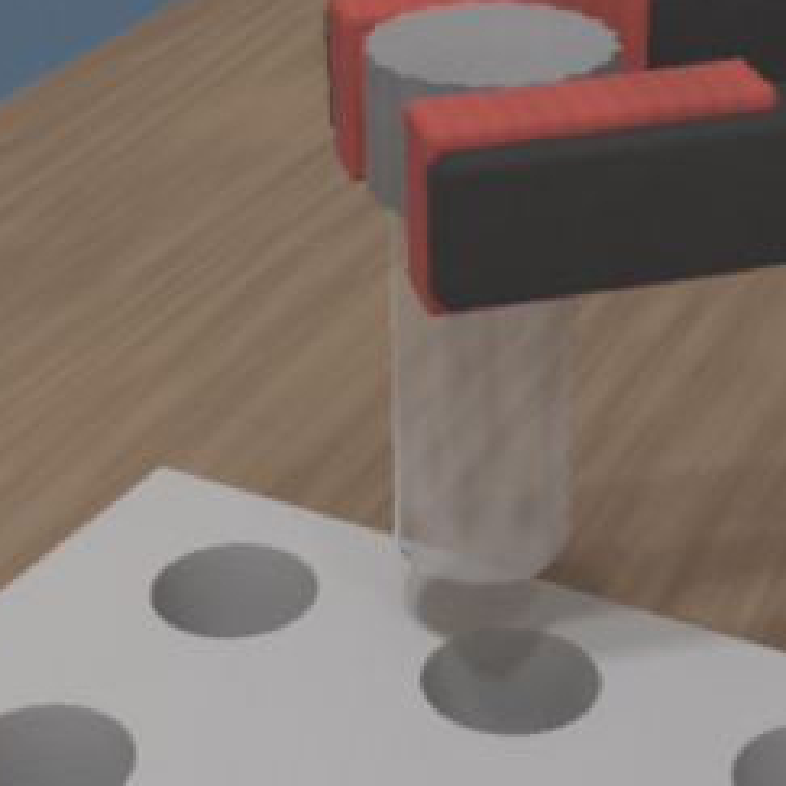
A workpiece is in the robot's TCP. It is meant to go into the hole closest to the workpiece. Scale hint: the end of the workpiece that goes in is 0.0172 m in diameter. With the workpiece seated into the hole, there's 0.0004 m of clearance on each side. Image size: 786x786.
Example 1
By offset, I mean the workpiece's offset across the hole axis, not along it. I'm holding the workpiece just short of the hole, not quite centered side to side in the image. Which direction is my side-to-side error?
Leftward.
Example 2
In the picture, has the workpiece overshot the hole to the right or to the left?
It has overshot to the left.
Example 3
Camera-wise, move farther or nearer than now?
Nearer
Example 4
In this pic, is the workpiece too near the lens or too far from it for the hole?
Too far
